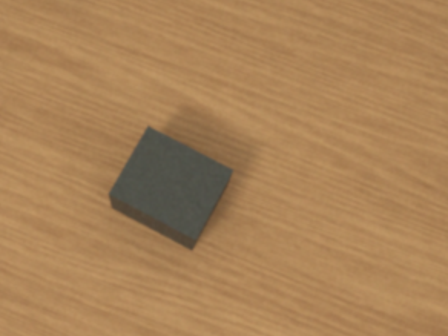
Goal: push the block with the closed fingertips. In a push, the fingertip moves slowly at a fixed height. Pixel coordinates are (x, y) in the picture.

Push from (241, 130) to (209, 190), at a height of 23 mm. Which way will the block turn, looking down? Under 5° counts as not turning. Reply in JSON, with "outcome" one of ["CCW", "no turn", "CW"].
{"outcome": "CW"}
